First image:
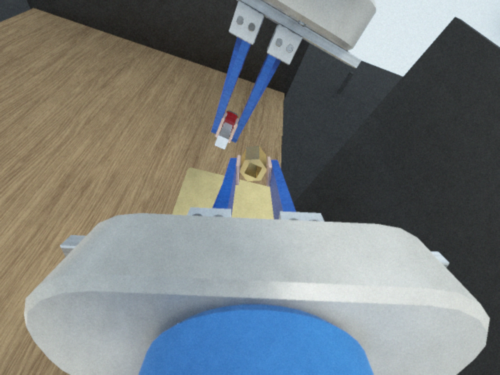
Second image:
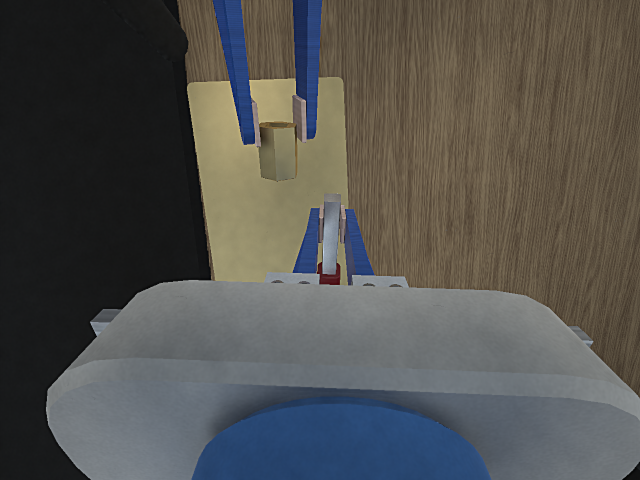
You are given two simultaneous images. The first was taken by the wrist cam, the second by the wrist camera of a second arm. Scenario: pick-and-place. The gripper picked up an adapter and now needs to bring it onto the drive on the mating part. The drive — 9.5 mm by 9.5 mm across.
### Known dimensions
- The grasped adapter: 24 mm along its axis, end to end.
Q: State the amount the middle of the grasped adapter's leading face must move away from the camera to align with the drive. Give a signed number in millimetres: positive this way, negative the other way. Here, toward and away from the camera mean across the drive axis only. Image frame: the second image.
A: +3.1
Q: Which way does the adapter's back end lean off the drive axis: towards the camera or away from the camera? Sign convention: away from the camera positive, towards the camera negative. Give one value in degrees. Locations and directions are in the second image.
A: +6
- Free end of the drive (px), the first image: (221, 142)
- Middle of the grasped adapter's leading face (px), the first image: (253, 156)
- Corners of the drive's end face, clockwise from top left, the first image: (218, 135), (228, 139), (224, 149), (214, 145)
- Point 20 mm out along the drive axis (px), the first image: (218, 149)
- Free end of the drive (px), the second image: (332, 197)
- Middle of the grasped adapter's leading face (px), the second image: (279, 174)
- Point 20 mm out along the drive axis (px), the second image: (334, 163)
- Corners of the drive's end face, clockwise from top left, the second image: (324, 193), (340, 193), (341, 202), (323, 201)
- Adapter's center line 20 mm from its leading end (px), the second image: (277, 134)
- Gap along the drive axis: 15.3 mm
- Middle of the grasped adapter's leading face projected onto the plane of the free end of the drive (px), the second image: (281, 200)
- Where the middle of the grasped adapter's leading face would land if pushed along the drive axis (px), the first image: (253, 150)
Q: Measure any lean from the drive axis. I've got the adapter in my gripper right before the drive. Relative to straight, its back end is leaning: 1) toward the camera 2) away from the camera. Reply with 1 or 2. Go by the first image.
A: 2
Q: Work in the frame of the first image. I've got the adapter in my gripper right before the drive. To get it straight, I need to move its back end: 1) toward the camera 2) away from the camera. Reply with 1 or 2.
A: 1
